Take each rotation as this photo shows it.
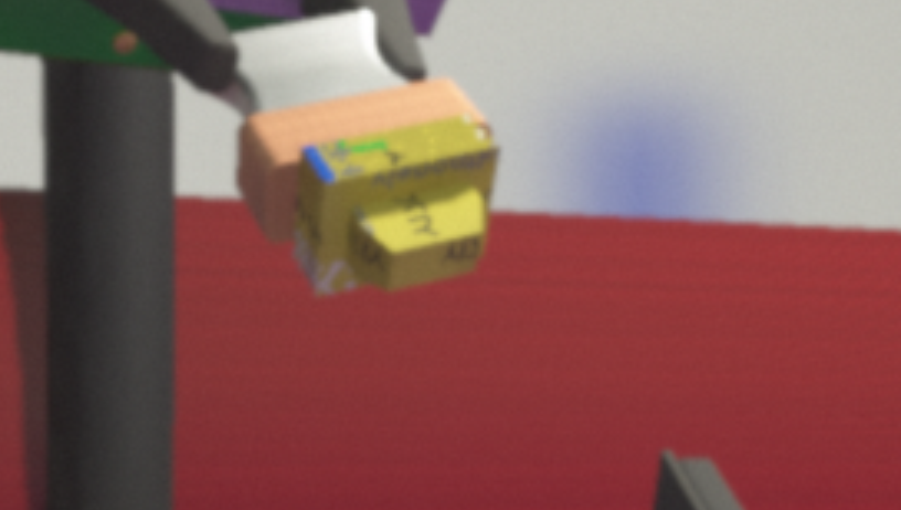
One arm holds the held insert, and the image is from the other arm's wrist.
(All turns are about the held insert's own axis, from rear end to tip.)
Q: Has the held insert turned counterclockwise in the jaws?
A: yes

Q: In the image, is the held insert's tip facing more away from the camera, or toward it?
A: toward

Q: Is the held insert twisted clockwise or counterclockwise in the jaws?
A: counterclockwise
